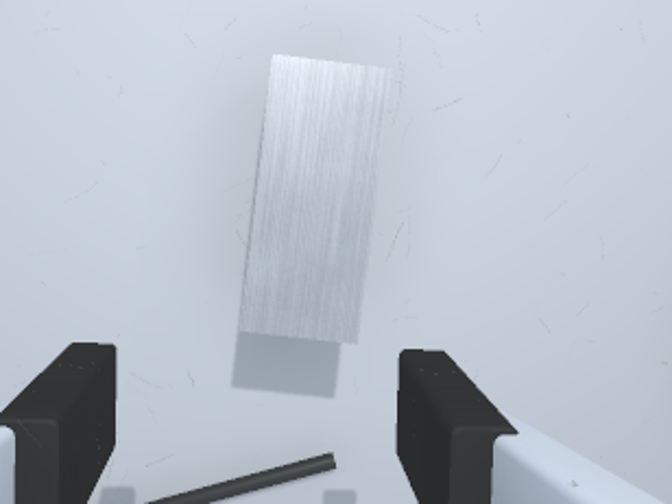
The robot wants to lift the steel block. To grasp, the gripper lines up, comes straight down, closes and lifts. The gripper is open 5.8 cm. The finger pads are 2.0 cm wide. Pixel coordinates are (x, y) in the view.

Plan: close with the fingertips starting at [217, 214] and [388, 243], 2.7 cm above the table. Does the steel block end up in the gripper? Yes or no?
Yes
